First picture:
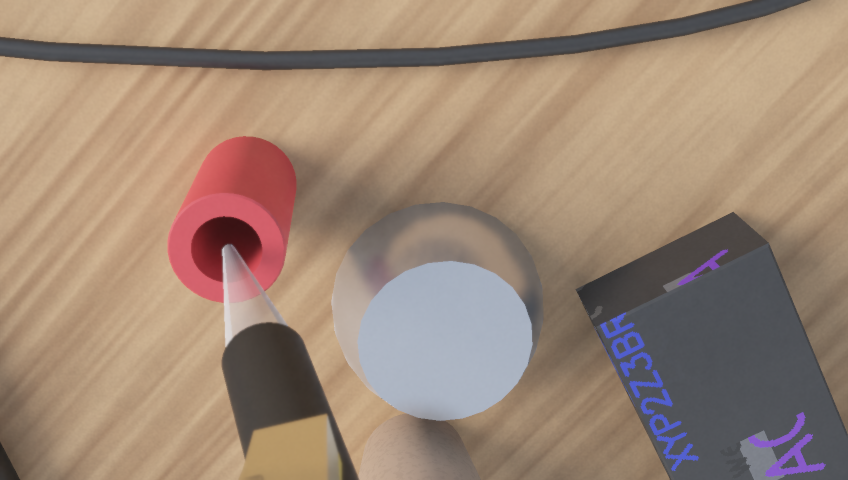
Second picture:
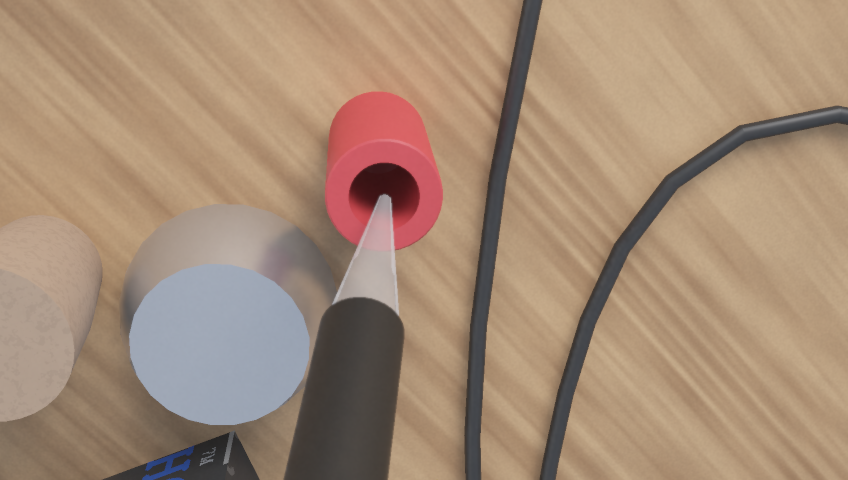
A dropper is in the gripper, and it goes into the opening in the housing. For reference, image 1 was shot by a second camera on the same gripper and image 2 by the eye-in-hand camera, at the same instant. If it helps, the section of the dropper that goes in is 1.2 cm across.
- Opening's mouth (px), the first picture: [226, 249]
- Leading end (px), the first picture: [228, 249]
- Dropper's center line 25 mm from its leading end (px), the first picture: [248, 310]
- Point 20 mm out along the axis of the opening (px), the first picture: [214, 289]
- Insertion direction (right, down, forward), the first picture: [-0.07, -0.34, 0.94]
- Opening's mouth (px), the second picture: [384, 196]
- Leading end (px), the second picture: [384, 199]
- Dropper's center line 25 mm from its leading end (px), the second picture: [372, 273]
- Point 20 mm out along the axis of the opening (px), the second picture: [388, 230]
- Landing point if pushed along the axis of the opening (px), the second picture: [384, 199]
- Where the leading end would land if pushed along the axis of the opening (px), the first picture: [229, 249]
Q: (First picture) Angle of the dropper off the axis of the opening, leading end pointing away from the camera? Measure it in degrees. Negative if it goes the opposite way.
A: -1
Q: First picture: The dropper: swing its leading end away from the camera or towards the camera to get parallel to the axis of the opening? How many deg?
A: 1° away
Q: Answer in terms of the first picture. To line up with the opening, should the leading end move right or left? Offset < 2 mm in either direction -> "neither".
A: neither
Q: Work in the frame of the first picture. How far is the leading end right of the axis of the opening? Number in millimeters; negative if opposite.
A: 0.4
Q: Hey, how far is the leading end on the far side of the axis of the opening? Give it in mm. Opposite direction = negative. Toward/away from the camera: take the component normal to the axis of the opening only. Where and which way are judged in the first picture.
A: -0.3
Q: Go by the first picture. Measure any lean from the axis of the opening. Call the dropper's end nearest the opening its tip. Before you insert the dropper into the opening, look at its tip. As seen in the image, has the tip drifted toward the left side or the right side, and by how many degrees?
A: The left side, 15 degrees
